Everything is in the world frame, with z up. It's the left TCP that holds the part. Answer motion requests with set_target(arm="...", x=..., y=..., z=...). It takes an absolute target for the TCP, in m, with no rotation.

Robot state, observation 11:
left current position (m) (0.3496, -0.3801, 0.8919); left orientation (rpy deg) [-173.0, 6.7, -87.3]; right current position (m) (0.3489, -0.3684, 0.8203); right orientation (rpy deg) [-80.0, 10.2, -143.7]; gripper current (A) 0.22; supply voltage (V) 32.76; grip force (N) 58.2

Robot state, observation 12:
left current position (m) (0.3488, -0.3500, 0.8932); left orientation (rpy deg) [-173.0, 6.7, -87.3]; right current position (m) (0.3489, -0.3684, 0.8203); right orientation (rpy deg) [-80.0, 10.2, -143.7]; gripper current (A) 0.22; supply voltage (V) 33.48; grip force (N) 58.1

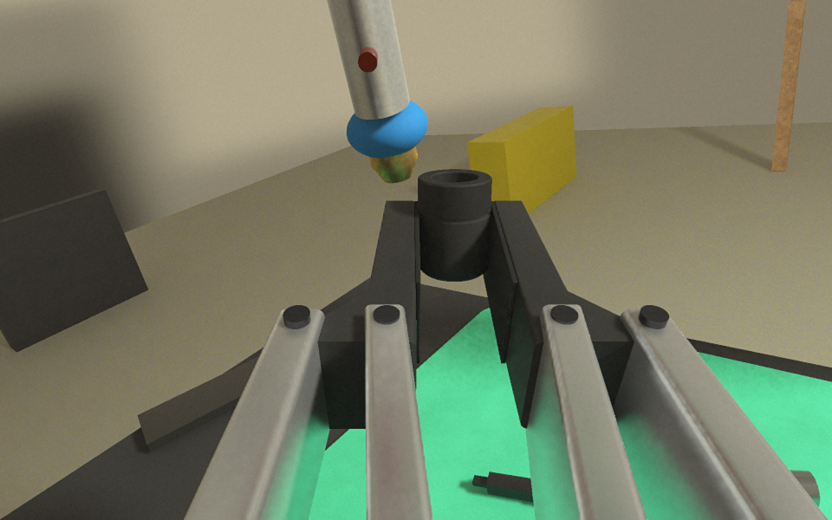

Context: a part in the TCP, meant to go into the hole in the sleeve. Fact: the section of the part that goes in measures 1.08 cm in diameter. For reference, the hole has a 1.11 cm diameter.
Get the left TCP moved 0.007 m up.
set_target(arm="left", x=0.3488, y=-0.3500, z=0.9002)
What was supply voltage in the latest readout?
33.48 V
